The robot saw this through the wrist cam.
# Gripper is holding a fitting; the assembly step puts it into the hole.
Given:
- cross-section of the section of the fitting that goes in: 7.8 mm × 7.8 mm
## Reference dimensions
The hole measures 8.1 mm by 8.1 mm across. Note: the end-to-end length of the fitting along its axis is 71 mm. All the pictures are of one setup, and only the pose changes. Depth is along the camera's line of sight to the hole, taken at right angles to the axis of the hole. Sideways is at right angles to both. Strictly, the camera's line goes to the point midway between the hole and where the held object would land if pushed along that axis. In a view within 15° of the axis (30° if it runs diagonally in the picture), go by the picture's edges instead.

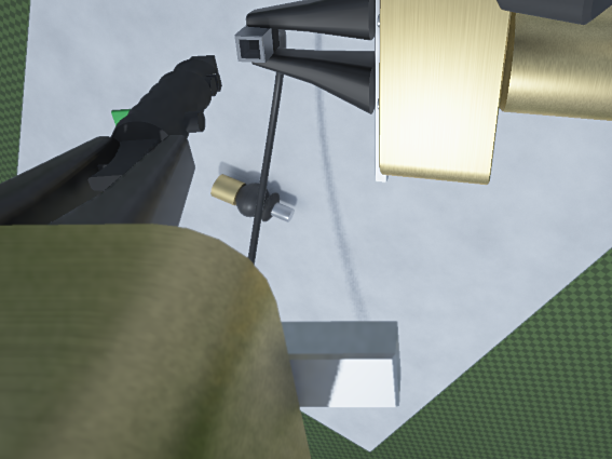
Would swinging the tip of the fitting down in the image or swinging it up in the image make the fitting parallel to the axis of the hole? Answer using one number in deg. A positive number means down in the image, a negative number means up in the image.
0
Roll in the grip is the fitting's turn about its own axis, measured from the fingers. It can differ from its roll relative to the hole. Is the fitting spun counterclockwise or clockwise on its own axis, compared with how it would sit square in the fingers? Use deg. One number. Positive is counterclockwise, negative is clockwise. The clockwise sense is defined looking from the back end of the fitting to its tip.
0
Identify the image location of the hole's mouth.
(249, 49)

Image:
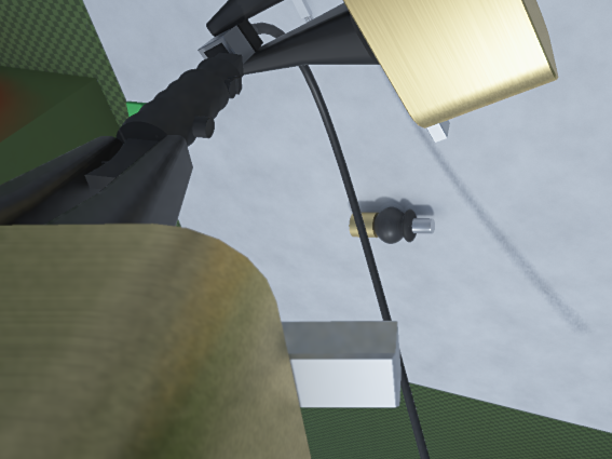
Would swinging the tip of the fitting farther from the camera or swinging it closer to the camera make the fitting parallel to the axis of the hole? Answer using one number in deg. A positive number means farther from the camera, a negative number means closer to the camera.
0
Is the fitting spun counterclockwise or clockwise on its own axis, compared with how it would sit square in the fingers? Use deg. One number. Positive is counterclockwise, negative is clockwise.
-6
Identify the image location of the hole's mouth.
(219, 57)

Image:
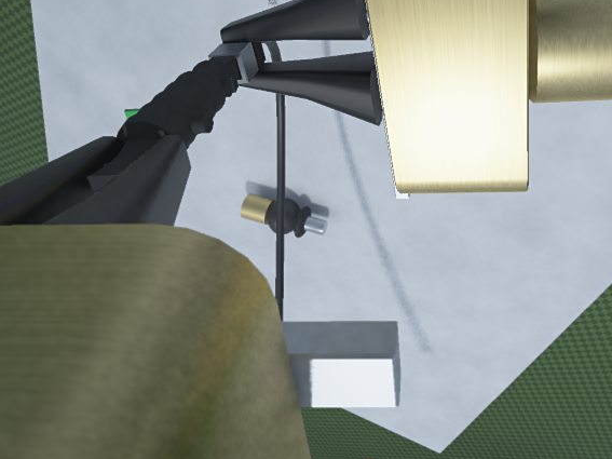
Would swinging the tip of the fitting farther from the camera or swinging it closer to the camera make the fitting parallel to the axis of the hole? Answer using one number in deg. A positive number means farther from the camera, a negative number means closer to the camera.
-1
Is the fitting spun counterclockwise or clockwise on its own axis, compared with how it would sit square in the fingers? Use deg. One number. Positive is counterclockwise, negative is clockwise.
2
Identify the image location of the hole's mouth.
(228, 69)

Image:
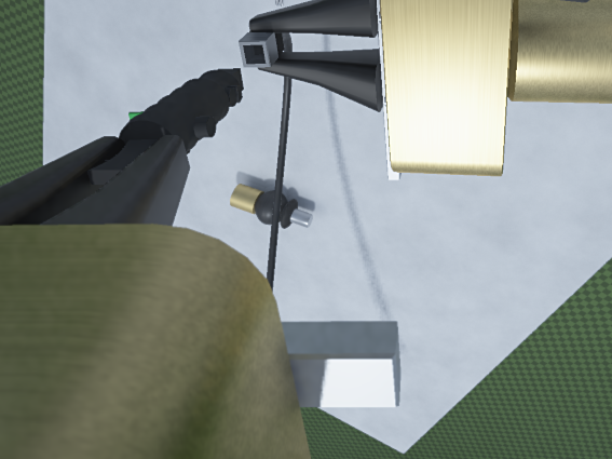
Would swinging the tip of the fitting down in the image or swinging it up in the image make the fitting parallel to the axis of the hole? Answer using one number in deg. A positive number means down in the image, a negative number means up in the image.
-5
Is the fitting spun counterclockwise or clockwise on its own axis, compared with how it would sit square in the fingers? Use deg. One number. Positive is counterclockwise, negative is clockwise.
0
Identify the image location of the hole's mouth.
(254, 54)

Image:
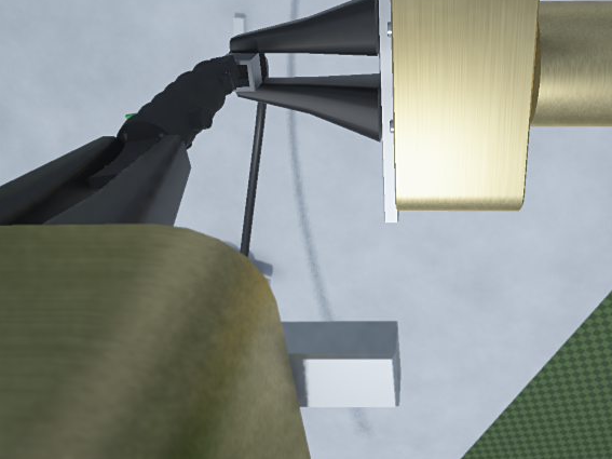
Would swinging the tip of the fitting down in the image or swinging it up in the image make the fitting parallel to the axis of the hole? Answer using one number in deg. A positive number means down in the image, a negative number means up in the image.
7
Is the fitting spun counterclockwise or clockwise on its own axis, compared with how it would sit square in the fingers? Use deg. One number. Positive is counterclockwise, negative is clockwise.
9
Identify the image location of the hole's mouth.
(236, 76)

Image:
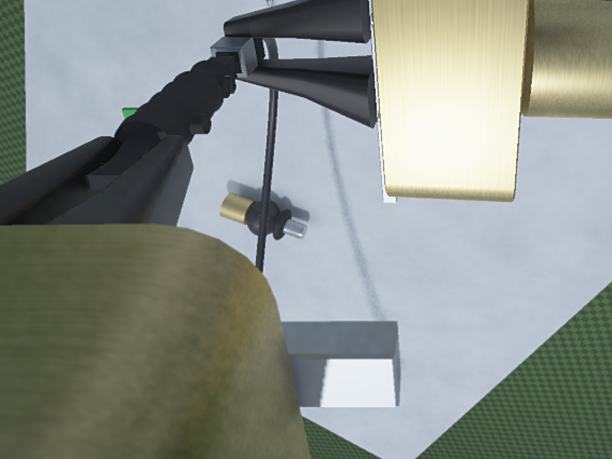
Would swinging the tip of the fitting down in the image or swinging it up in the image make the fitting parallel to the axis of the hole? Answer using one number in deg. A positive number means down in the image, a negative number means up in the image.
0
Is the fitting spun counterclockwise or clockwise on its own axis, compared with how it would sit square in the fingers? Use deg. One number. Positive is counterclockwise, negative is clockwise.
0
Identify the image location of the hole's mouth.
(228, 62)

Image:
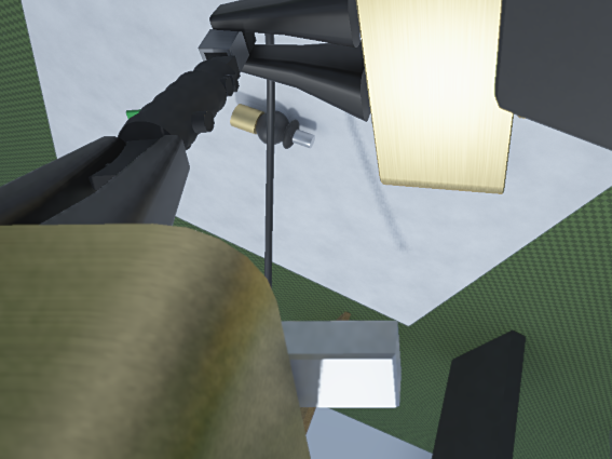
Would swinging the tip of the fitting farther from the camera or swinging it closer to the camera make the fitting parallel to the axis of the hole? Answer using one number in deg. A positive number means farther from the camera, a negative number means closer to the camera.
-13
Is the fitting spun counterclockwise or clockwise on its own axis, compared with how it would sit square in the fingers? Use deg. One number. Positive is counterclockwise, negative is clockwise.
3
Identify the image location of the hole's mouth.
(218, 61)

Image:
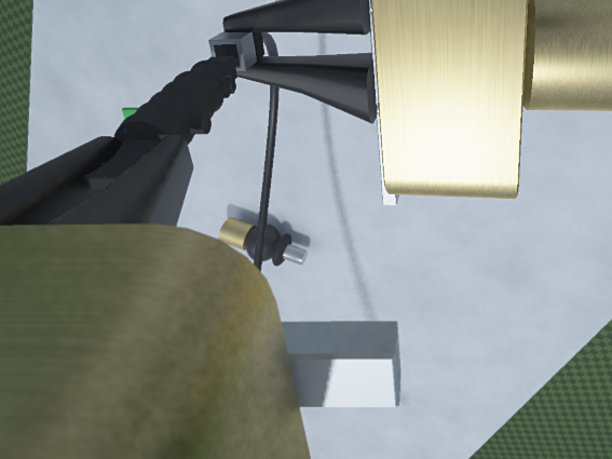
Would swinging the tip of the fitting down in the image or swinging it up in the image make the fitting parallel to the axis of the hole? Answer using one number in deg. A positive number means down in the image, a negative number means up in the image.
4
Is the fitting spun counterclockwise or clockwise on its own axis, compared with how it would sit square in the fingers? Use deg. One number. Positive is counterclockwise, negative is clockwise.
0
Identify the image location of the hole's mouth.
(226, 55)
